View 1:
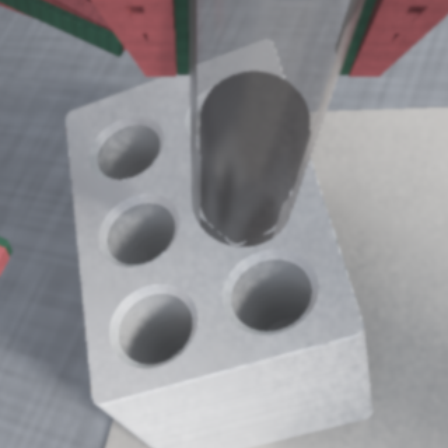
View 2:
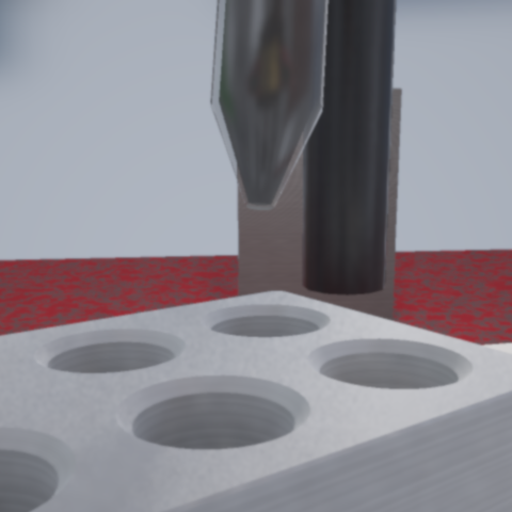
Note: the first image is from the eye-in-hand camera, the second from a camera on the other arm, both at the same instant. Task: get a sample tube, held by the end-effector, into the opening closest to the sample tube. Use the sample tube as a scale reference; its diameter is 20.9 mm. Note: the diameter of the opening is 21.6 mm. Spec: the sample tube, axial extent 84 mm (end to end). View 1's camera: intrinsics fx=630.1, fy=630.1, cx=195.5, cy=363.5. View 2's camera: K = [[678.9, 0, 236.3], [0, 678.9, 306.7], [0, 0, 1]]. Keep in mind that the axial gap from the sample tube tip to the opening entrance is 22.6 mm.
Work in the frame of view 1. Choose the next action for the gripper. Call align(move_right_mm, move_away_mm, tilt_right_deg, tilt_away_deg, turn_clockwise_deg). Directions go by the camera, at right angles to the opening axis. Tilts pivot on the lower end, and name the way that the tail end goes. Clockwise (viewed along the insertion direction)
align(2.7, -3.7, -12, 16, 0)
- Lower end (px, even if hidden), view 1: (236, 235)
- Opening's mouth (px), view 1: (269, 291)
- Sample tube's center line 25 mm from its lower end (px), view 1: (244, 184)
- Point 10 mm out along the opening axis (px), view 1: (262, 271)
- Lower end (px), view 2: (259, 206)
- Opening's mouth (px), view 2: (265, 319)
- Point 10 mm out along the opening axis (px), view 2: (265, 269)
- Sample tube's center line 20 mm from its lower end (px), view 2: (266, 101)
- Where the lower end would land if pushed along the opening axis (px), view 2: (260, 325)
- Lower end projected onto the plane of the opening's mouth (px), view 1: (255, 283)
